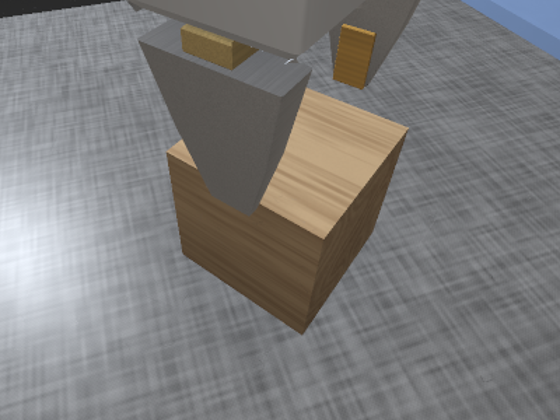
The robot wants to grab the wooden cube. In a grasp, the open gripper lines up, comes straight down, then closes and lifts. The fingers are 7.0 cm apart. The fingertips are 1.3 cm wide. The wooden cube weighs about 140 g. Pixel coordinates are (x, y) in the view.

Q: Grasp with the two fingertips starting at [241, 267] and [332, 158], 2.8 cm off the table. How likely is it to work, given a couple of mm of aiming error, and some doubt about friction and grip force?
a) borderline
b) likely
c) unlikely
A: b
